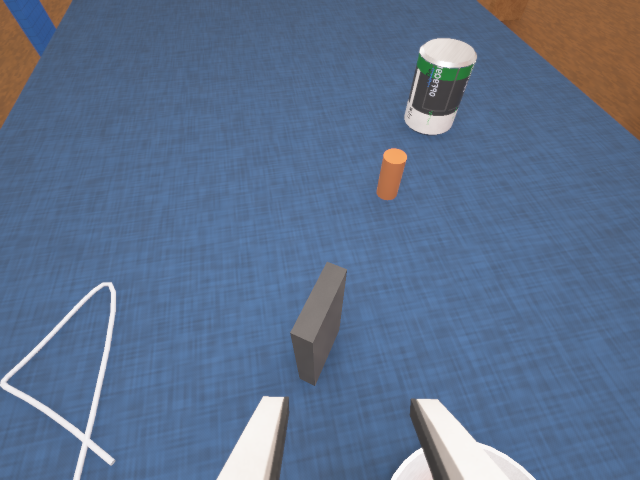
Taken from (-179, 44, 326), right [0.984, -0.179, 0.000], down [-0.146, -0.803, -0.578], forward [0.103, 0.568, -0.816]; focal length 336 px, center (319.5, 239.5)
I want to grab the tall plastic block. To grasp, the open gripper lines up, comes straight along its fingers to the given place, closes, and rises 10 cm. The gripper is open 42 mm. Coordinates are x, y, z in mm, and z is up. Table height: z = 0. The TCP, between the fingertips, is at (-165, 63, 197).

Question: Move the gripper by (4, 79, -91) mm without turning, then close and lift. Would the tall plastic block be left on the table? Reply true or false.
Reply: false

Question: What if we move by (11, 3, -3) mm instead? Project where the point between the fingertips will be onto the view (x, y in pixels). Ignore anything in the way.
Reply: (375, 390)

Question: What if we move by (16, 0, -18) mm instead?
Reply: (385, 405)

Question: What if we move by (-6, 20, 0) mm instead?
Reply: (322, 350)

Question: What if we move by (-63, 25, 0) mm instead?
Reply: (167, 365)

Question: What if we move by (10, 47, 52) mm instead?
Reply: (358, 202)

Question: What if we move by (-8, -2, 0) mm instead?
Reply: (327, 416)

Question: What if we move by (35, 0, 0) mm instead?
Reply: (445, 386)

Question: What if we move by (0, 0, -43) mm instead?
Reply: (342, 422)
